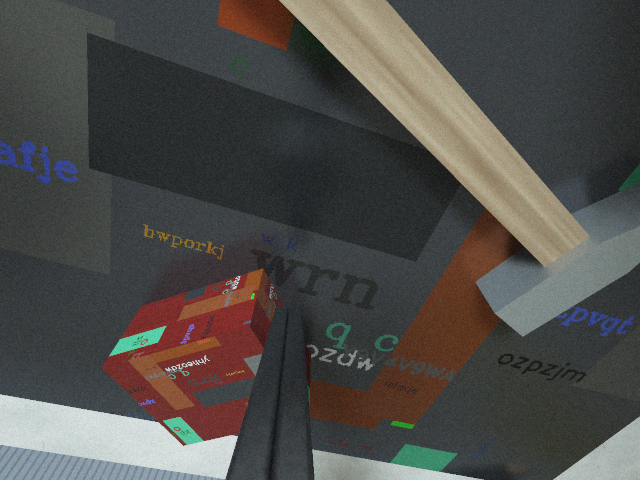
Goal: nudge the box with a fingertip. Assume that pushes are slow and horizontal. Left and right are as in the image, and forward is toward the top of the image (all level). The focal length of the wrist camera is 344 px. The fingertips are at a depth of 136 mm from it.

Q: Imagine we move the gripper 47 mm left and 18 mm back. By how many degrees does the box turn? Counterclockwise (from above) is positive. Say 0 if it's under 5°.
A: 36

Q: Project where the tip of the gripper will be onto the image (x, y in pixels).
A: (179, 353)

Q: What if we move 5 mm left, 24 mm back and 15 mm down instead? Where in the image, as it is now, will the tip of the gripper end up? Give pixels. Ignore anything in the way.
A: (283, 335)

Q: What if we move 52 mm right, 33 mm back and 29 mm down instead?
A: (396, 327)
